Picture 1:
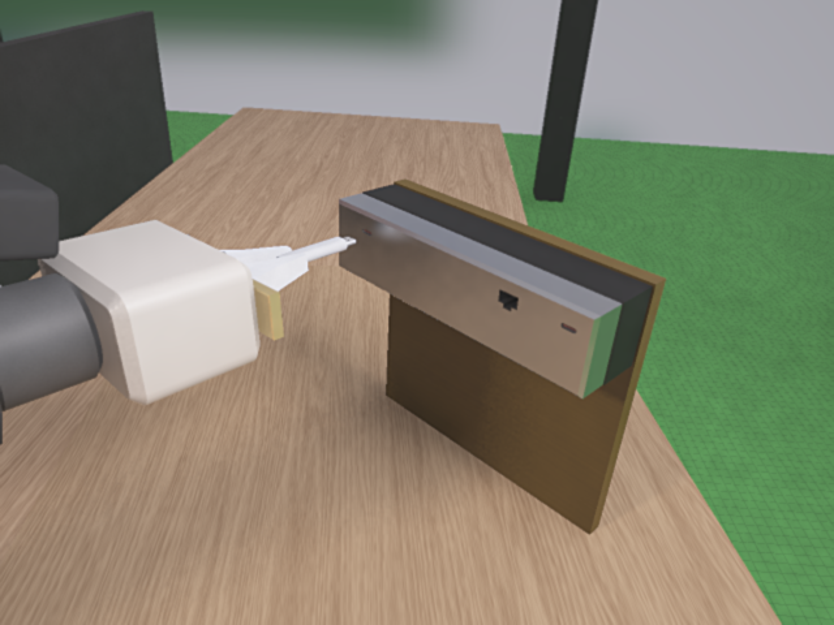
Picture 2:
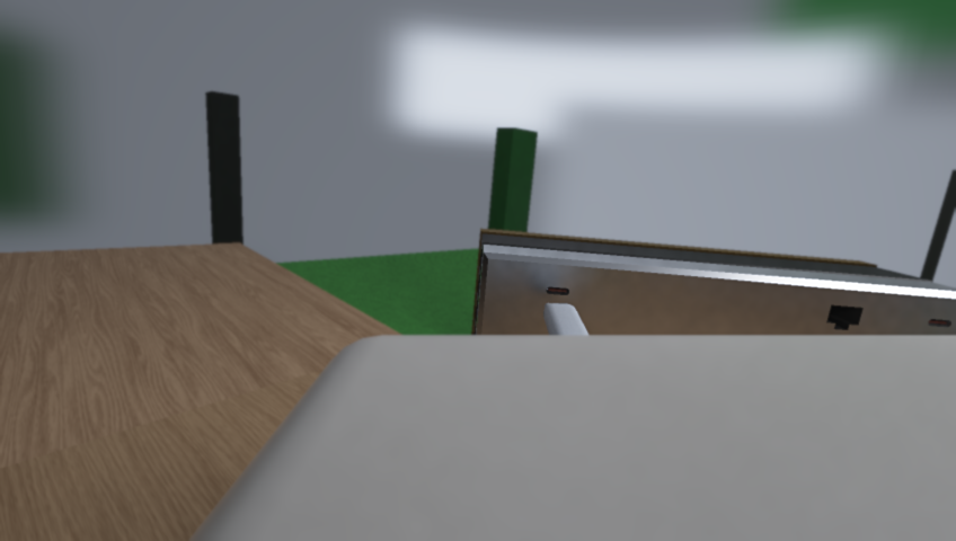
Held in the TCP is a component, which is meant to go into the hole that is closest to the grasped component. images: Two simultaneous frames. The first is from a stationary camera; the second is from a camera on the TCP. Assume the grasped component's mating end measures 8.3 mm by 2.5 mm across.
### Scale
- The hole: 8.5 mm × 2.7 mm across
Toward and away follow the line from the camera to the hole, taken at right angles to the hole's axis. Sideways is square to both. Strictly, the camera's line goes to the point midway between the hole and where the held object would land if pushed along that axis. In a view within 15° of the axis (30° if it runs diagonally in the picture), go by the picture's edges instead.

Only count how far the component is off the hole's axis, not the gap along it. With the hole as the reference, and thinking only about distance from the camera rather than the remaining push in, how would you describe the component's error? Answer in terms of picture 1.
Further from the camera than the target
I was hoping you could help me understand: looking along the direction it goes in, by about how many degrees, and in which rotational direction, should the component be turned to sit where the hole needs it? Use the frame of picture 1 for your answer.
5° clockwise
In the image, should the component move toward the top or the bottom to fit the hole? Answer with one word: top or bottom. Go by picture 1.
top
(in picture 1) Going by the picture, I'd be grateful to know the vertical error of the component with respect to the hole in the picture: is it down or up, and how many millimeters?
Down, 1.6 mm
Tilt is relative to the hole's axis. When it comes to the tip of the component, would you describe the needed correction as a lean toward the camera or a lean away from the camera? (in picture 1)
Away
